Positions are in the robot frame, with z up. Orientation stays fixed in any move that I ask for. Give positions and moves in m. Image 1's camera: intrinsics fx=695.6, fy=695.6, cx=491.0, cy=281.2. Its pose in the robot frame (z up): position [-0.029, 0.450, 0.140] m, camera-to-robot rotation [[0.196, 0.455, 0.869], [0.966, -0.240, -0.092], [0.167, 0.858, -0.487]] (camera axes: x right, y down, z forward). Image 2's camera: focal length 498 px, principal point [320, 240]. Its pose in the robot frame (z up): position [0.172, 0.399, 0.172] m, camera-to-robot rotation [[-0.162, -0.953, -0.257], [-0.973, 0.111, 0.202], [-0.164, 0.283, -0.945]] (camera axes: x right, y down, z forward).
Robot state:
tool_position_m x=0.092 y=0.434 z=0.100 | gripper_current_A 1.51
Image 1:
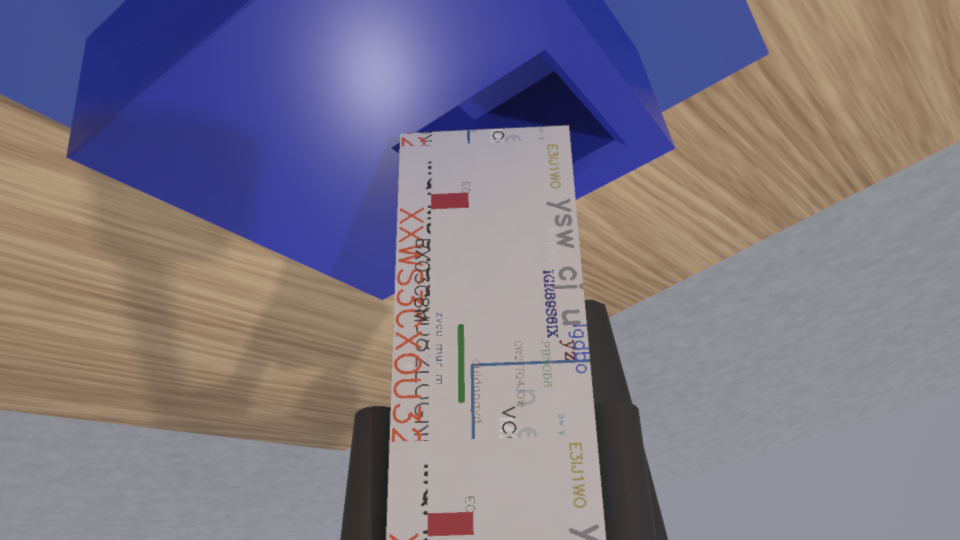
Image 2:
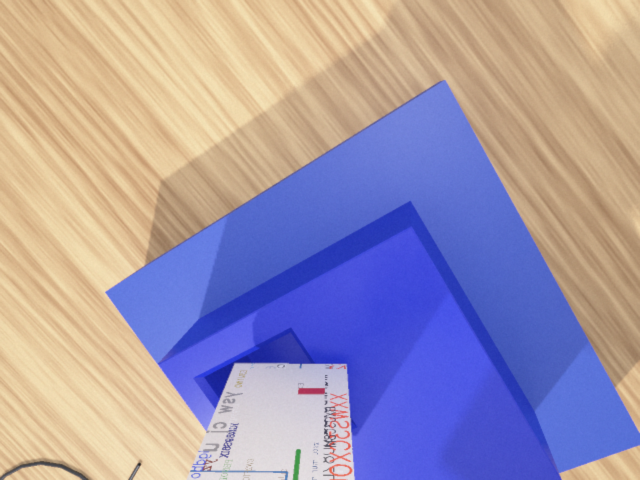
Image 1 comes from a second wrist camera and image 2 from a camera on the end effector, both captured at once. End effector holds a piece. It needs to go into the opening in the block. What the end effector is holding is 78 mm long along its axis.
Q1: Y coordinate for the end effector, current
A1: 0.434
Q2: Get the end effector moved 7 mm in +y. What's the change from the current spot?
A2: x=0.000 y=0.007 z=0.000
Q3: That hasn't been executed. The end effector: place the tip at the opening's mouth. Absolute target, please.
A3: x=0.092 y=0.441 z=0.094
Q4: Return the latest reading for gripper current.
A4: 1.51 A
